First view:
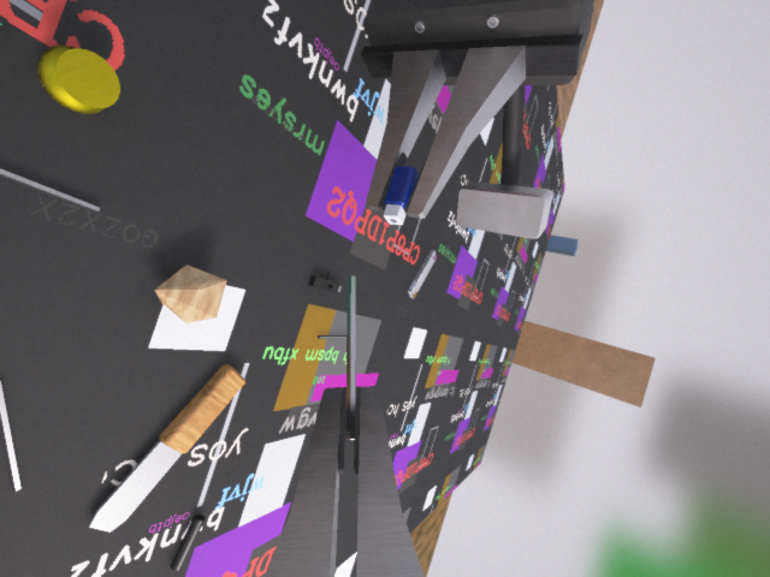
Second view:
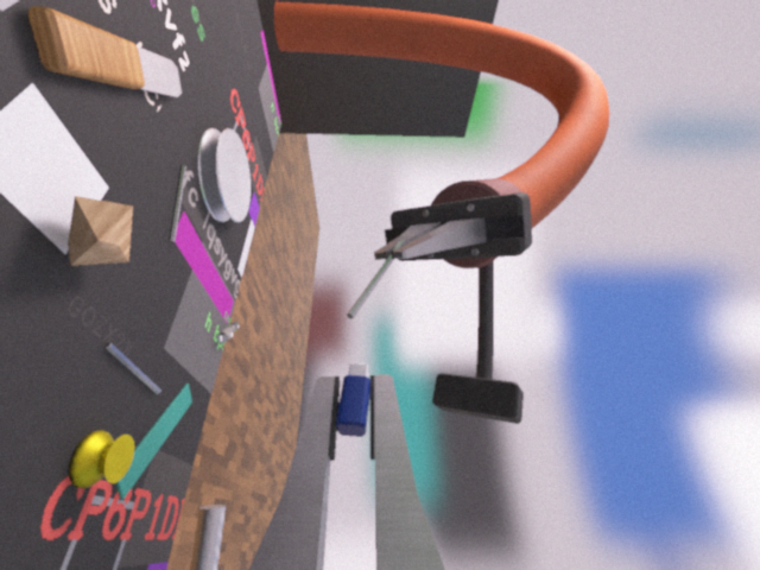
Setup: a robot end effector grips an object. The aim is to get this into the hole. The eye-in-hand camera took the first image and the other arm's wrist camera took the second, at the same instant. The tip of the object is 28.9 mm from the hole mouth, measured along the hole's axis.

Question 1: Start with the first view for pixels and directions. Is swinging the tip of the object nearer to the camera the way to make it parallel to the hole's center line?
Yes
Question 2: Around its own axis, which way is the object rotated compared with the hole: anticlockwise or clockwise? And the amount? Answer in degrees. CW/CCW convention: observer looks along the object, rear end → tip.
Hard to tell from this view: somewhere between 52° clockwise and 14° clockwise. I'd look again from closer, or from another side.
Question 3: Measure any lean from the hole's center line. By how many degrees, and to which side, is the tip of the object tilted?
17° to the left
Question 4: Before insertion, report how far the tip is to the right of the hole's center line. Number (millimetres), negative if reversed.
-9.0
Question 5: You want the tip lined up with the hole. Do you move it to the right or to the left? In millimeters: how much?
Right, 9.0 mm
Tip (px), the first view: x=351, y=276
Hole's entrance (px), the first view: x=392, y=220
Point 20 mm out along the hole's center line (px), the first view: x=379, y=263
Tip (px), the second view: x=349, y=316
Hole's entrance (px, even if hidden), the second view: x=359, y=368
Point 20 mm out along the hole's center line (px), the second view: x=365, y=327
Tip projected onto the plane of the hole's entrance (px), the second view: x=339, y=373
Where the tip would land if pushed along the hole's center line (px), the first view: x=372, y=214
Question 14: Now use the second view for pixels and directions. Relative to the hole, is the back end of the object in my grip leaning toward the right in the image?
Yes
